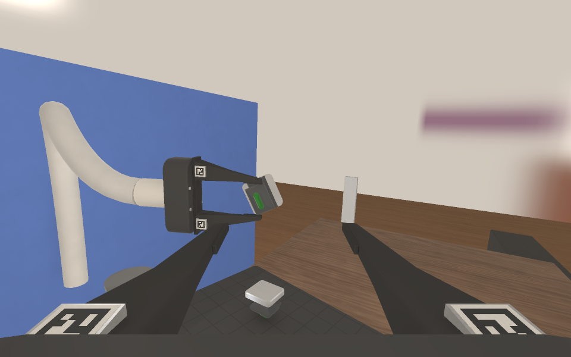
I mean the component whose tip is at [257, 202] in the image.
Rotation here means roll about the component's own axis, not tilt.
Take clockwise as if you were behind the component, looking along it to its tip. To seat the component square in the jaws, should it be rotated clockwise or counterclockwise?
Counterclockwise
